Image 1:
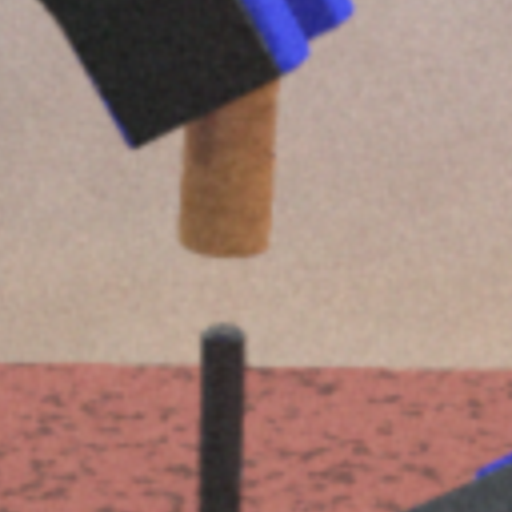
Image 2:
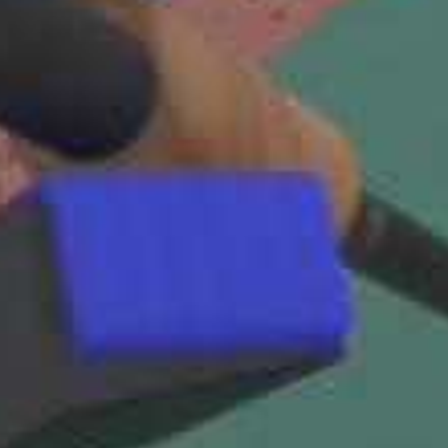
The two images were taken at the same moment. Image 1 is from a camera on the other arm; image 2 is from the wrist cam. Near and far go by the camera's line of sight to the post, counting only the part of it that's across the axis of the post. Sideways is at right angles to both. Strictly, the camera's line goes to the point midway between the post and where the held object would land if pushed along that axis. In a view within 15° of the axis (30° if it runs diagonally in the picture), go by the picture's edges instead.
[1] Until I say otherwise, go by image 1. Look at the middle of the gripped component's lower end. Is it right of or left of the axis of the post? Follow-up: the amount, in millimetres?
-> 0 mm
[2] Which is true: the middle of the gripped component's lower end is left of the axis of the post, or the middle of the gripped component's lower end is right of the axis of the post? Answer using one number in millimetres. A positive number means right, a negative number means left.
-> 0
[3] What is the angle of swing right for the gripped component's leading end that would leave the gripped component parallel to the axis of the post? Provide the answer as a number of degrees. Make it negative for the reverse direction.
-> 2
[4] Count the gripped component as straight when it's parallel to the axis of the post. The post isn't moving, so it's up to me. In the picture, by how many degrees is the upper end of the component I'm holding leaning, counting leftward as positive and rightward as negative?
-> -2°
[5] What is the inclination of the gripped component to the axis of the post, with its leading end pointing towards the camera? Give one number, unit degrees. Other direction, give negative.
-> -4
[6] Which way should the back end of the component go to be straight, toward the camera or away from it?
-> Away from the camera, by 4°.
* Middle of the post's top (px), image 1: (223, 328)
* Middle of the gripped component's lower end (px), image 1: (223, 243)
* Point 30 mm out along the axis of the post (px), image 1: (229, 94)
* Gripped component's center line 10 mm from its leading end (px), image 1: (228, 167)
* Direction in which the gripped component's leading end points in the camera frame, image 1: [-0.12, 0.93, 0.34]
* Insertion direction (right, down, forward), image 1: [-0.07, 0.96, 0.29]
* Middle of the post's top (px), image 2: (343, 223)
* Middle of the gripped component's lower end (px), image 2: (279, 192)
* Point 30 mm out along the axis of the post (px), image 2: (155, 120)
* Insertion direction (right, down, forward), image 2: [0.50, 0.16, 0.85]
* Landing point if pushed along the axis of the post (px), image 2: (341, 225)
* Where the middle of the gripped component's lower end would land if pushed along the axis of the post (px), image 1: (222, 328)
